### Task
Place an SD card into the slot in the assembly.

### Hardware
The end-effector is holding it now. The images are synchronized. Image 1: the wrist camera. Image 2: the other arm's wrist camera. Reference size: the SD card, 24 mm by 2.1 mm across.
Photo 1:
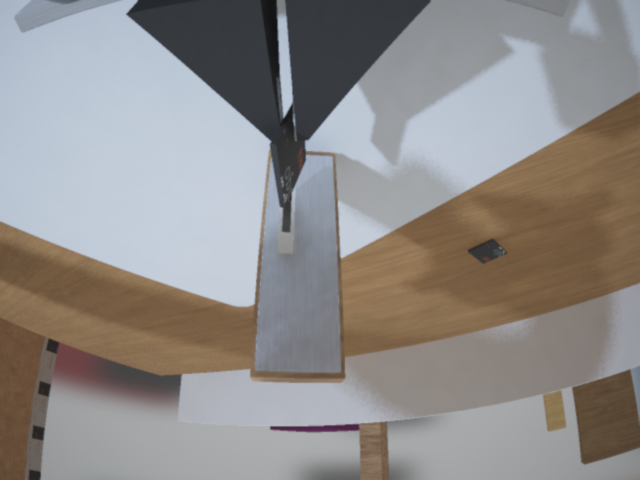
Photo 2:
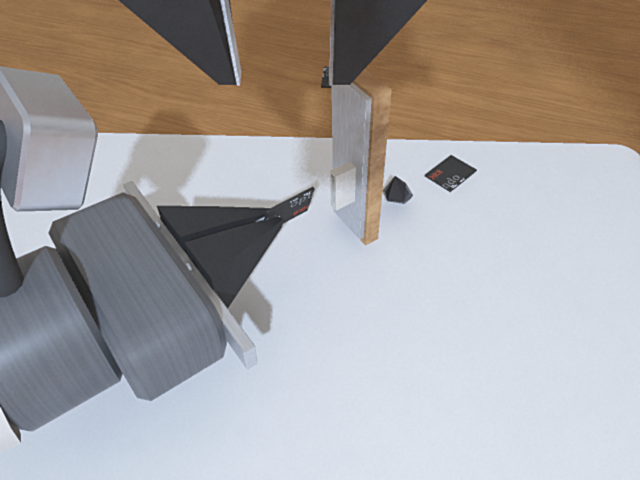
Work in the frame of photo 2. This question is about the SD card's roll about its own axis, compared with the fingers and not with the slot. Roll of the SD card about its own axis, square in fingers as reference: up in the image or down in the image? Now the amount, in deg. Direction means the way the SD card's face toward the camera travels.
down, 17°

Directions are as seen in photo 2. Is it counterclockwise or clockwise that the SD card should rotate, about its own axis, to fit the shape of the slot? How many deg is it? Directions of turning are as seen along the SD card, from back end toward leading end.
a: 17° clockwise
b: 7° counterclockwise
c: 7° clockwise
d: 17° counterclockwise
d

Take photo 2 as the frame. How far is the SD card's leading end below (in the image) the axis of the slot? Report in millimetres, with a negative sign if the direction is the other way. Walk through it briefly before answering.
Leading end at (310, 198), slot at (333, 191)
Gap along the axis ≈ 14.3 mm
Pushed straight in, it lands at (331, 189)
Its miss has a component of 2.9 px up in the image
Scale that way ≈ 1.7 px/mm
Offset = 2.9 / 1.7 = 1.7 mm
Answer: -1.7

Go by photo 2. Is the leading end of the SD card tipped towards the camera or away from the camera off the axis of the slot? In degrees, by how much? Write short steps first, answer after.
Leading end at (310, 198)
20 mm back along its center line: (282, 213)
If it were straight, that would be at (280, 213)
The difference has a component of 1.0 px towards the camera
At about 0.5 px/mm, that's 1.0 / 0.5 = 2.0 mm
Its back end leans asin(2.0 / 20) = 6° that way, so its leading end points away from the camera
Answer: away, 6°

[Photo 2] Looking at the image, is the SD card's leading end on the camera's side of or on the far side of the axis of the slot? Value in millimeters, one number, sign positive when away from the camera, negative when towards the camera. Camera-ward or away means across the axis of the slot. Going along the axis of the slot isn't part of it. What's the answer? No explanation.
1.4
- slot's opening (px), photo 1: (287, 205)
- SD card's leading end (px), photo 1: (293, 182)
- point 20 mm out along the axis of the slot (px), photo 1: (288, 171)
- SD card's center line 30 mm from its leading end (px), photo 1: (287, 122)
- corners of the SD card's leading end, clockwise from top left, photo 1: (301, 159), (306, 160), (285, 209), (279, 207)
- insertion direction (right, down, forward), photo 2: [0.84, -0.43, 0.33]
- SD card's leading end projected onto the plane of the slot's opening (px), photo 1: (292, 206)

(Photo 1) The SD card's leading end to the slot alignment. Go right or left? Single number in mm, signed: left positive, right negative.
2.2

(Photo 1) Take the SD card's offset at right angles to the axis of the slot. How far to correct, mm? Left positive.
2.2 mm

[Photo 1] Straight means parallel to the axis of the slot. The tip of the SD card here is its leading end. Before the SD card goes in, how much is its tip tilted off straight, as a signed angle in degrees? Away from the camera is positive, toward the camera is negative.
+3°
